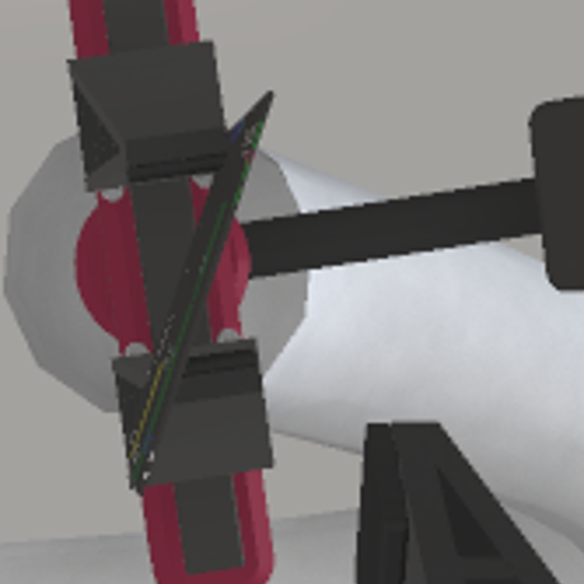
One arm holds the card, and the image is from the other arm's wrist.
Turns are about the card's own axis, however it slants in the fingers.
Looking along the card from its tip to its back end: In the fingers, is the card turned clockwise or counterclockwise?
clockwise
